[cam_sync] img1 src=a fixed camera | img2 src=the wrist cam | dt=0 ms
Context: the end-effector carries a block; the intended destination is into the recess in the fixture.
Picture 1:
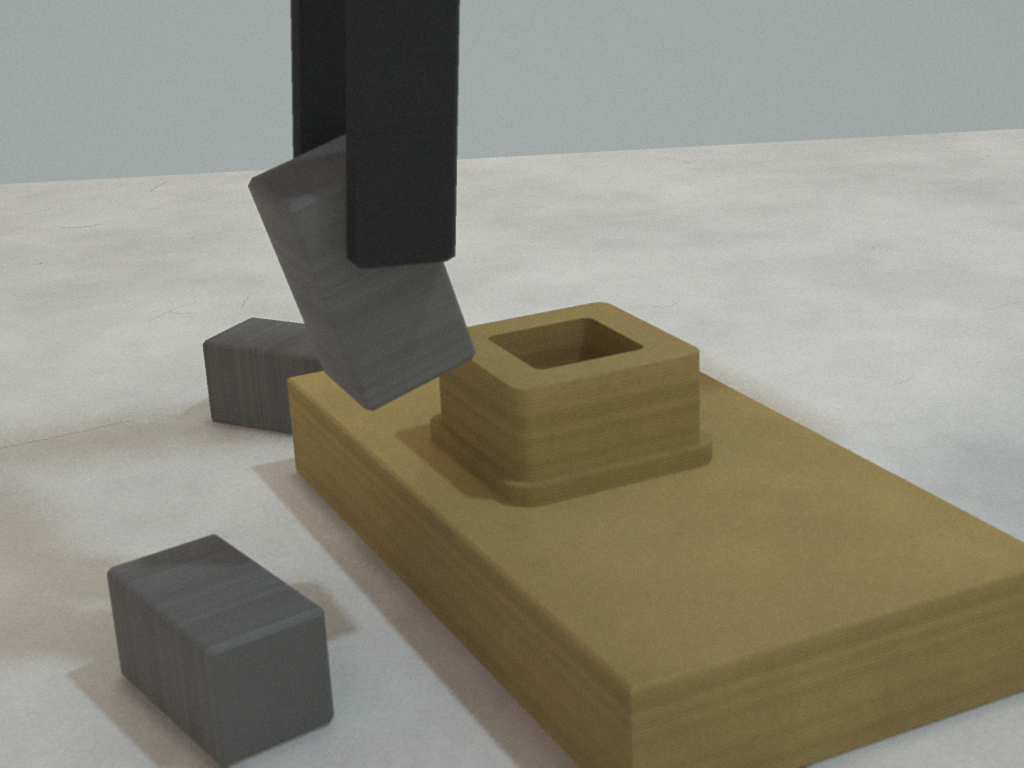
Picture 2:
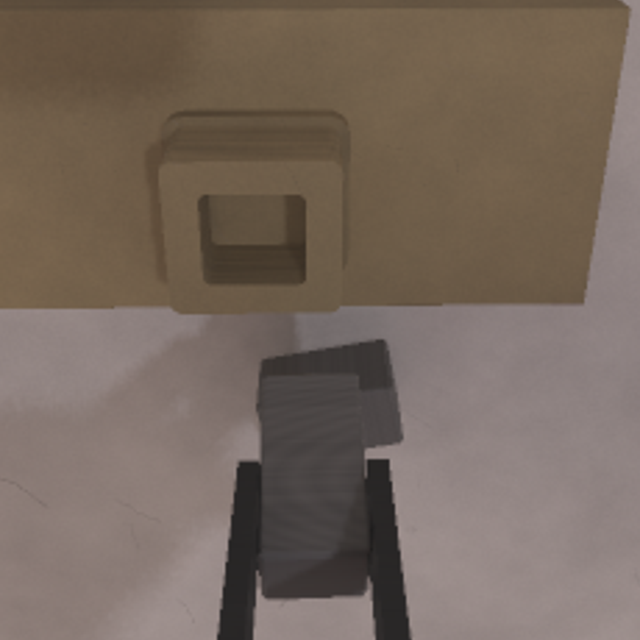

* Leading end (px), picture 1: [400, 367]
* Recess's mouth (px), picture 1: [564, 342]
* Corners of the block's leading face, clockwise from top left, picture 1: [332, 375], [427, 326], [472, 359], [372, 411]
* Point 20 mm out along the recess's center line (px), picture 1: [560, 224]
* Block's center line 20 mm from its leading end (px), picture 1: [355, 250]
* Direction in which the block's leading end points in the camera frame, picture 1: [0.29, 0.84, 0.47]
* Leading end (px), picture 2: [310, 396]
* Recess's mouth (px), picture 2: [253, 241]
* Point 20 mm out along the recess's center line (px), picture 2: [245, 306]
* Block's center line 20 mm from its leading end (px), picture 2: [312, 497]
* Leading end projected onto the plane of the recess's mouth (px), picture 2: [310, 378]
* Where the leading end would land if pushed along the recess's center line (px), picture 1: [403, 400]
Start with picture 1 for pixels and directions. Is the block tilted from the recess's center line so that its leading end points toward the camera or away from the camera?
Away
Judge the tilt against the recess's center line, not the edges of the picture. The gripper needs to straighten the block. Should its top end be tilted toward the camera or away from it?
away
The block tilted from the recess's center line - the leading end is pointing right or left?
Right
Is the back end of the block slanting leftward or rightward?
It slants leftward.
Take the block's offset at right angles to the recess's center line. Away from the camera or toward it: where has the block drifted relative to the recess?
Toward it
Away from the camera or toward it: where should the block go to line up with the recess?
Away from it
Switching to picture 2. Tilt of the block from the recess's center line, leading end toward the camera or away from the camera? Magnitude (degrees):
Toward, 16.7°
